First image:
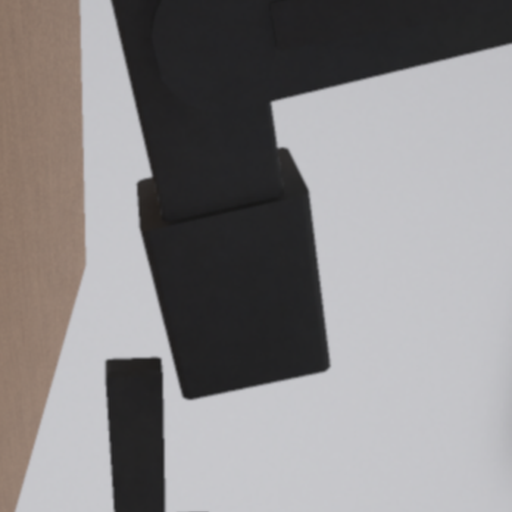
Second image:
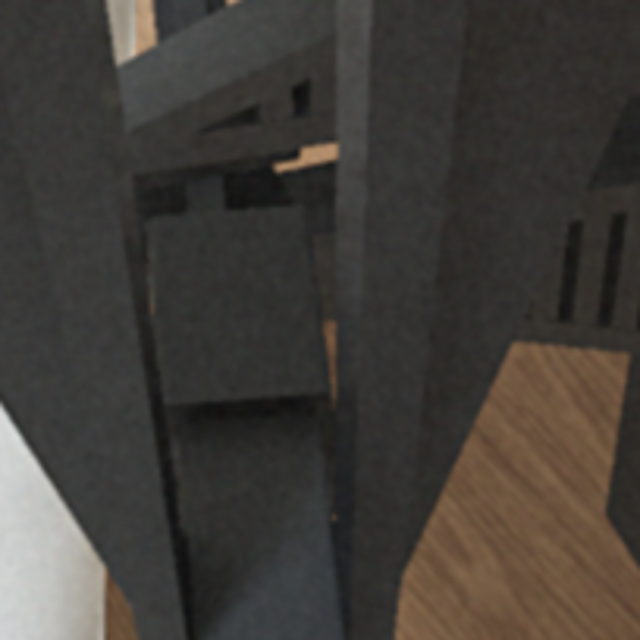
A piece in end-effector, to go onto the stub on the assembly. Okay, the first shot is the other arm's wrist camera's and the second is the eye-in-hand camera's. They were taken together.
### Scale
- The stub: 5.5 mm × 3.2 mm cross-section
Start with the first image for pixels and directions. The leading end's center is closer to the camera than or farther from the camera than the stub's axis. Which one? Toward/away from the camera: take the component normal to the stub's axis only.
closer

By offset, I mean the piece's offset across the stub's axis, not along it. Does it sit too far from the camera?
No.

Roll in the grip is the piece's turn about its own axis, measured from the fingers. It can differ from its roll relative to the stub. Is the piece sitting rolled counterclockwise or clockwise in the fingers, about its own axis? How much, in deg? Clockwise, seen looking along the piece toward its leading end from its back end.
0 degrees

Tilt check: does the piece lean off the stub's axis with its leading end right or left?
right

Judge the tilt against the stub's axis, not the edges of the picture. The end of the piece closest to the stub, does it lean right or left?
It leans right.
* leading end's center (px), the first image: (249, 355)
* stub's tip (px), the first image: (133, 364)
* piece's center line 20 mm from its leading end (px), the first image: (210, 150)
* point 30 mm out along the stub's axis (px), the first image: (119, 28)
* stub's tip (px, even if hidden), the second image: (221, 393)
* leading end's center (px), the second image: (232, 281)
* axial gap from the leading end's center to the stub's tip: 1.5 mm
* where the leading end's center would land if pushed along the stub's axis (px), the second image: (231, 269)
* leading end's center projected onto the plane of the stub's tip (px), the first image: (248, 368)
